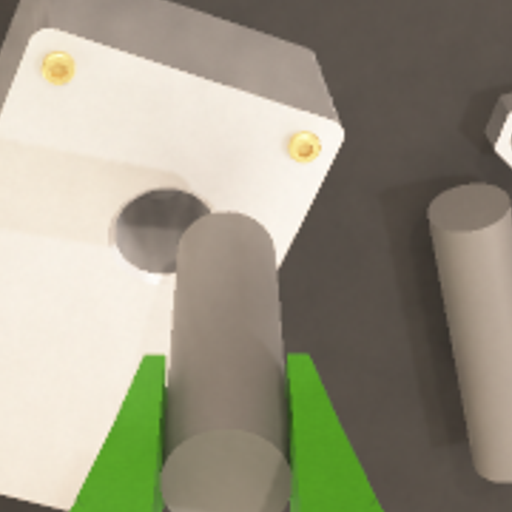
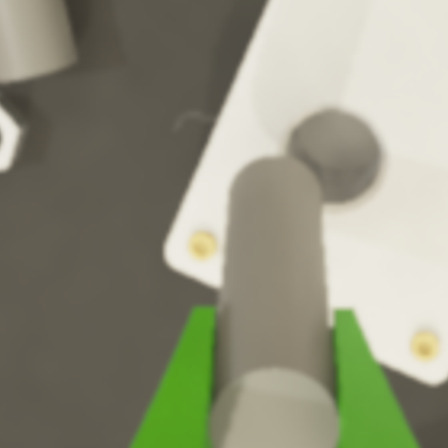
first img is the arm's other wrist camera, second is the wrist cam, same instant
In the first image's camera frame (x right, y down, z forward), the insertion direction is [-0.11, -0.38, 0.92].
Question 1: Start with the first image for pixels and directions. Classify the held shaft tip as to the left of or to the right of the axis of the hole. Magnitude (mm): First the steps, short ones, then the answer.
Leading end at (226, 256), hole at (165, 236)
Gap along the axis ≈ 12.2 mm
Pushed straight in, it lands at (217, 214)
Its miss has a component of 55.0 px to the right
Scale that way ≈ 6.32 px/mm
Offset = 55.0 / 6.32 = 8.7 mm
=> 8.7 mm right
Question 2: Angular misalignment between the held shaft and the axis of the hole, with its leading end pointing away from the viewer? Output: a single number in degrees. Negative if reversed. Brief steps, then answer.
If it were straight, the held shaft would be seen about 34° from end-on
It's seen about 25° from end-on
Its tail end leans 34 - 25 = 9° toward the viewer, so its leading end points away from the viewer
=> 9
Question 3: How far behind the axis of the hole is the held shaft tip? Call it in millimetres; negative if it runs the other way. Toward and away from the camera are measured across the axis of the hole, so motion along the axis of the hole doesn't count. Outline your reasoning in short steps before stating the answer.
The first image: leading end at (226, 256), hole at (165, 236)
The second image: leading end at (274, 198), hole at (332, 158)
Let g be the gap along the axis, d the offset away from the first image's camera, and s the offset to the right in the first image
s ≈ 8.7 mm
In the first image it looks 4.3 mm out along the axis: 0.54 g + 0.84 d - 0.03 s = 4.3
In the second image it looks 8.5 mm out along the axis: 0.25 g - 0.89 d + 0.38 s = 8.5
Solving: g = 12.2 mm, d = -2.4 mm
=> -2.4
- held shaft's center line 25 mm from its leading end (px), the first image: (226, 333)
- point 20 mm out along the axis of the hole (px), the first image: (176, 309)
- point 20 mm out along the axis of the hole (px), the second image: (323, 190)
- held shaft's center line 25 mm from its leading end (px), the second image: (274, 273)
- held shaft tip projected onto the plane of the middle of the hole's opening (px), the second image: (282, 179)
